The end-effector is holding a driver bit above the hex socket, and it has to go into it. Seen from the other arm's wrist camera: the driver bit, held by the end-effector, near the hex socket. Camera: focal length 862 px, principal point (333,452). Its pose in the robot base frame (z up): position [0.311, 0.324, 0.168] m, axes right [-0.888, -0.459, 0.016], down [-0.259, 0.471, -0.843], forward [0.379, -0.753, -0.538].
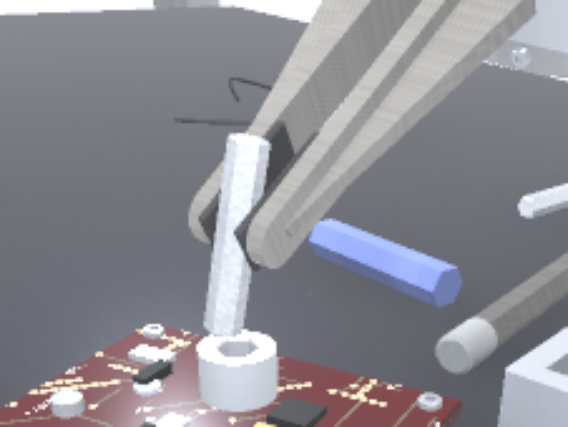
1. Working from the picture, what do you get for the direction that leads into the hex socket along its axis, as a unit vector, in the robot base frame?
[0.00, 0.00, -1.00]
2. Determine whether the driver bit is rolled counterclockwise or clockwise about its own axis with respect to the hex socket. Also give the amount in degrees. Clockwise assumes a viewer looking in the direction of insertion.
Unclear from this view: probably between 5.0° clockwise and 25.0° counterclockwise. I'd look again from closer, or from another side.
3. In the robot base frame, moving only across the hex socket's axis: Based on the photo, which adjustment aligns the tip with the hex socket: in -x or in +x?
-x
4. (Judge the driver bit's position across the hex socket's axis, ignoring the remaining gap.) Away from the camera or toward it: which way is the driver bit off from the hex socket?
away
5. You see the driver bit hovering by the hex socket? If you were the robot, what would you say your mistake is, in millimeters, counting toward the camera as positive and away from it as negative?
-4.3 mm
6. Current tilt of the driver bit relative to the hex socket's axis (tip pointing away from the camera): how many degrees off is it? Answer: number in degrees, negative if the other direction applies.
-2.3
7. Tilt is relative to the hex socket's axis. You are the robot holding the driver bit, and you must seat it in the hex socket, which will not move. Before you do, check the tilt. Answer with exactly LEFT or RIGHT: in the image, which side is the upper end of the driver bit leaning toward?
RIGHT
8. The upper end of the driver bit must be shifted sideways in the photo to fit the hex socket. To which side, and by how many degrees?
Left, 10.3°
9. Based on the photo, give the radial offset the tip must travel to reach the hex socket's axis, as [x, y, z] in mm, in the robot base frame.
[-4.8, 1.9, 0.0]
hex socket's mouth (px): (237,347)
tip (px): (222,331)
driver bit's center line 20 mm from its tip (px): (235,240)
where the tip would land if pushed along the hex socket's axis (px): (223,339)
